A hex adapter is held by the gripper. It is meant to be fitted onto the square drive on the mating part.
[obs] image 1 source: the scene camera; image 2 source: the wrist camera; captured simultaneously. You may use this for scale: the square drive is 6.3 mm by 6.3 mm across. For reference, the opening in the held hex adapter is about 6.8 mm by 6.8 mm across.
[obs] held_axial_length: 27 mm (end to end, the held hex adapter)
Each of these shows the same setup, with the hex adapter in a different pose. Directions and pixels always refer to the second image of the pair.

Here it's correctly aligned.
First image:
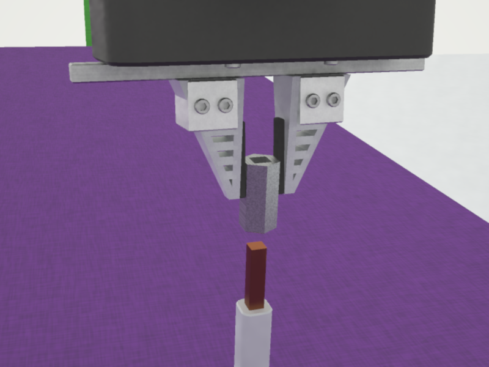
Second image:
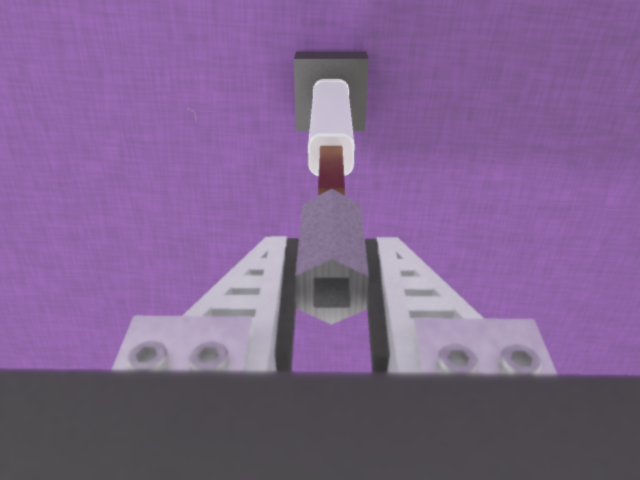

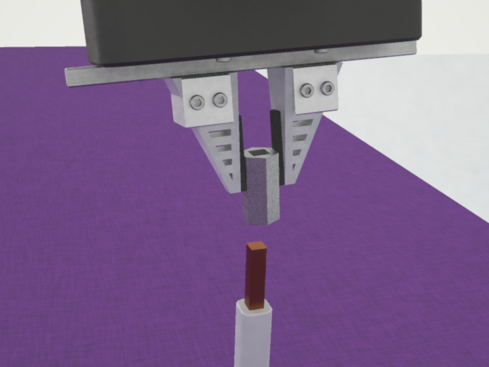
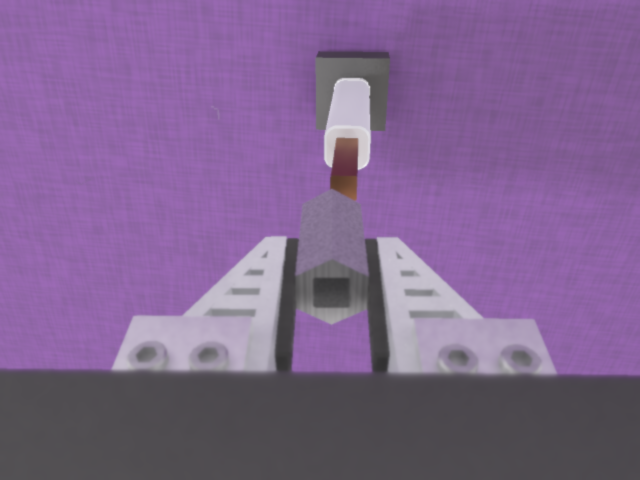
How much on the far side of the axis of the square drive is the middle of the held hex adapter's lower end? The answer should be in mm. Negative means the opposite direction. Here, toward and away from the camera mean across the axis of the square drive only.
2.8

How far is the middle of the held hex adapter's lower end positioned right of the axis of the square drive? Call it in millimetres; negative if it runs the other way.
-2.1

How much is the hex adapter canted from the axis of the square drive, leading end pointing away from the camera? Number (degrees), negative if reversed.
-1.4

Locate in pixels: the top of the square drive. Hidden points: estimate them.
(343, 188)

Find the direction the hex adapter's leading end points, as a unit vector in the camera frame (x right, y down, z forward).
[0.02, -0.53, 0.85]

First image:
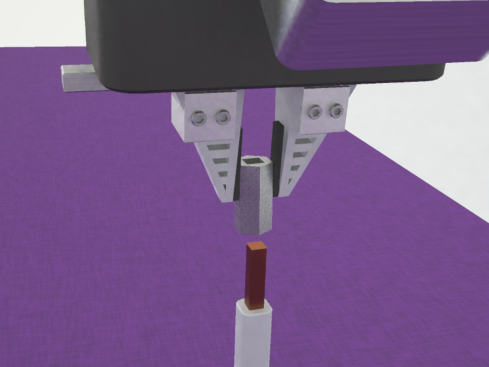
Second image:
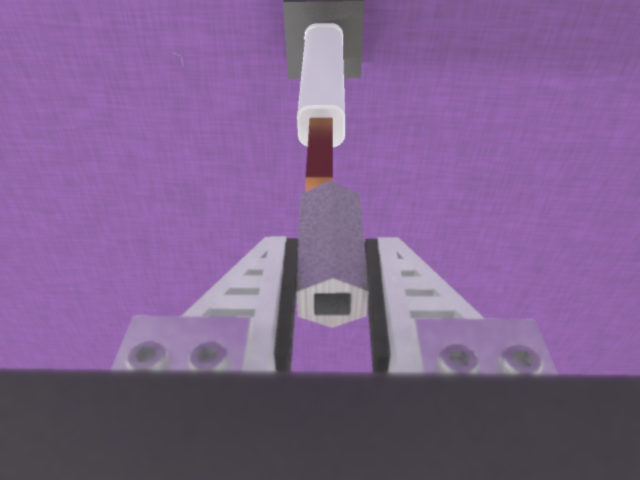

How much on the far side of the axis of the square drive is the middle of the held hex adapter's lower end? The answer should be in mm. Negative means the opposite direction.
-1.7

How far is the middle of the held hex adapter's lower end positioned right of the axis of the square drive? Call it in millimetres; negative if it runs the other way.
2.5

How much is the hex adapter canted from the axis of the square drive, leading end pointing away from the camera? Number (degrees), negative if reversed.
-1.9

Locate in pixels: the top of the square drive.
(319, 188)

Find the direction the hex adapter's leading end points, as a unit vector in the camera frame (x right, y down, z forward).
[0.00, -0.71, 0.70]

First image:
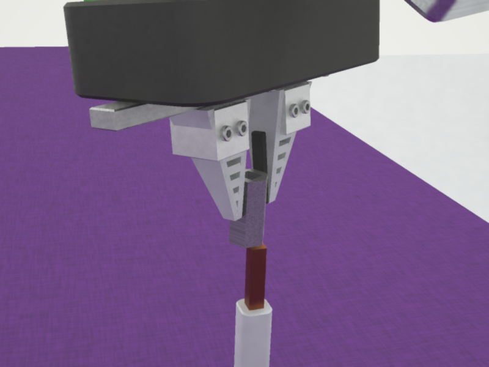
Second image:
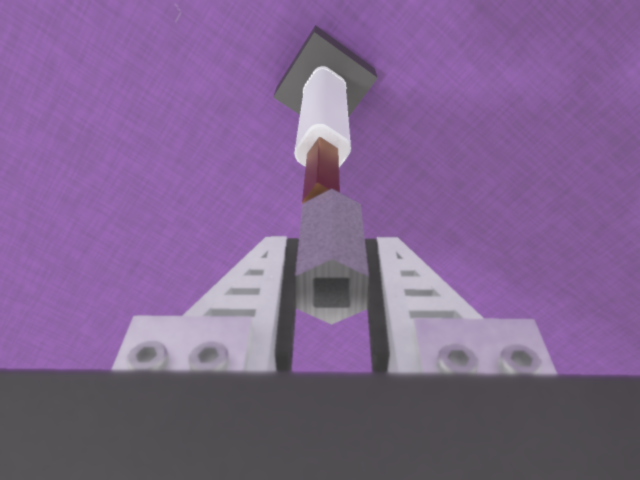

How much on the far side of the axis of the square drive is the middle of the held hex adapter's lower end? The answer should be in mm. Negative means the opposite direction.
3.2

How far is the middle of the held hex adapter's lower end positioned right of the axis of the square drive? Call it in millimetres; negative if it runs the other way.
2.4

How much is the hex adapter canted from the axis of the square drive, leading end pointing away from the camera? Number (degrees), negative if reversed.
1.1

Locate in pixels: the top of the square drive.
(320, 200)

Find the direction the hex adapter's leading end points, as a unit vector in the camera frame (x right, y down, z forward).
[0.02, -0.53, 0.85]

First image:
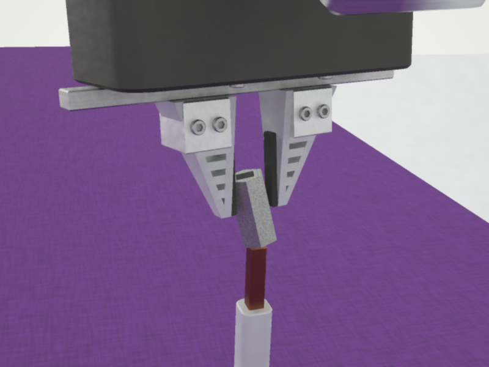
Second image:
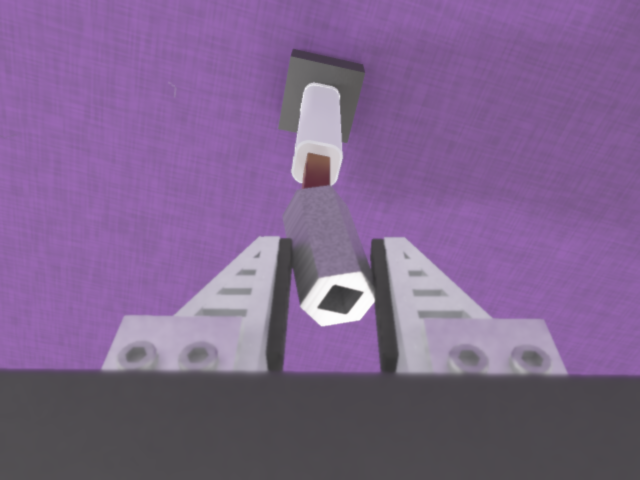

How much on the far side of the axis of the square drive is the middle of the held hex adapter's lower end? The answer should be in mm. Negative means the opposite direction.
-2.5

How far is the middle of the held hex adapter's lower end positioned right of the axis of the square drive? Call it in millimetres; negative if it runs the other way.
0.2

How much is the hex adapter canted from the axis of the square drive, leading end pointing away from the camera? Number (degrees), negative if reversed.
-8.2

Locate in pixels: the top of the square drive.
(314, 213)

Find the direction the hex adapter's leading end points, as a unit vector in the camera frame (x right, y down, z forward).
[-0.18, -0.65, 0.74]

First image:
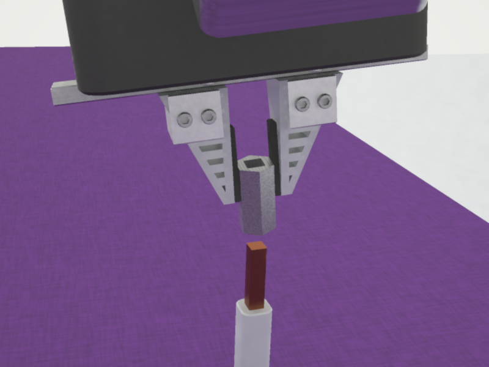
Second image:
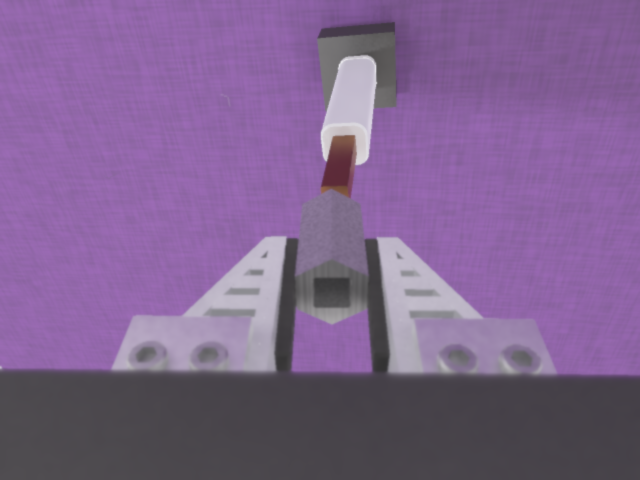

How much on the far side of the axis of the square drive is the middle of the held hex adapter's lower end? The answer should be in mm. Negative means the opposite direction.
0.0

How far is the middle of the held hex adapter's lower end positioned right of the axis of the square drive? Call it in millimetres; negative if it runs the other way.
0.0

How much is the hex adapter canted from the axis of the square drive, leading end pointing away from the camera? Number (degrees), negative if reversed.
6.2

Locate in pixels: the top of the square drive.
(335, 198)

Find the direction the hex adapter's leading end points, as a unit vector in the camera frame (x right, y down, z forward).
[0.02, -0.53, 0.85]
